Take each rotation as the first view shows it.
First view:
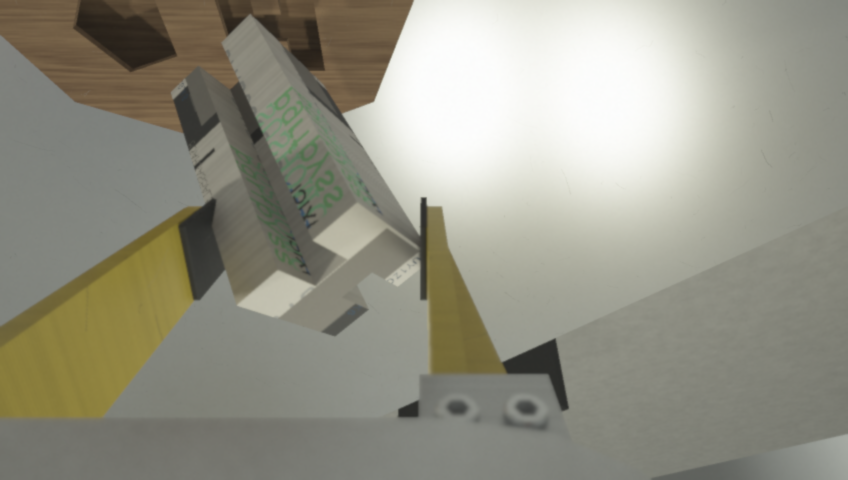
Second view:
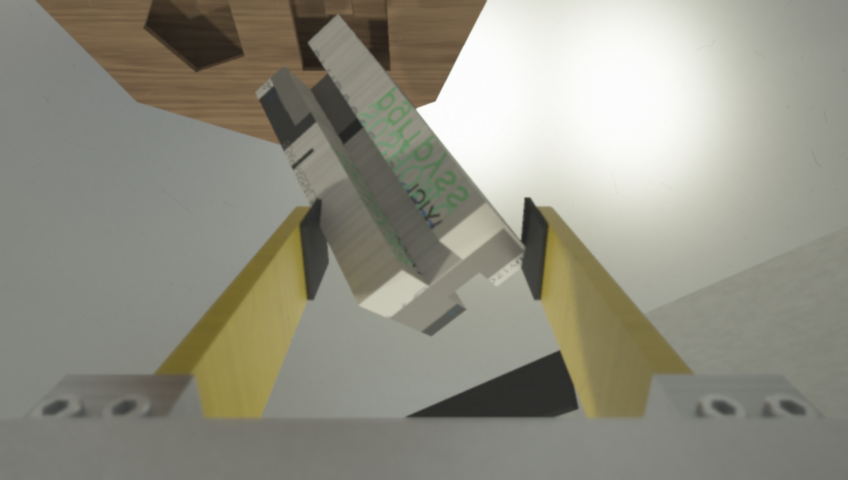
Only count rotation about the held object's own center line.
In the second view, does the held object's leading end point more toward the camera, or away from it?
away

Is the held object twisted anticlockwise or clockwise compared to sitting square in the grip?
anticlockwise
